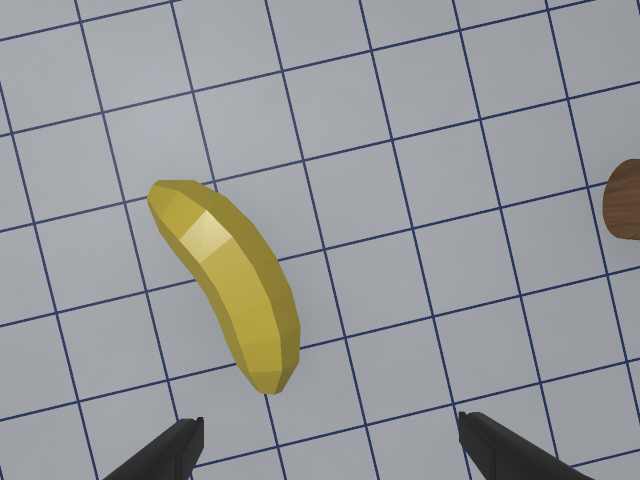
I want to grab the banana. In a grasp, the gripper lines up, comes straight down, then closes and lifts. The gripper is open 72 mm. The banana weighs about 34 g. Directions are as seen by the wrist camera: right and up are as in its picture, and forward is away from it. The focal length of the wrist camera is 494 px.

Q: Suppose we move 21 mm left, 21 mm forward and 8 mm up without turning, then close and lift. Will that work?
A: No.
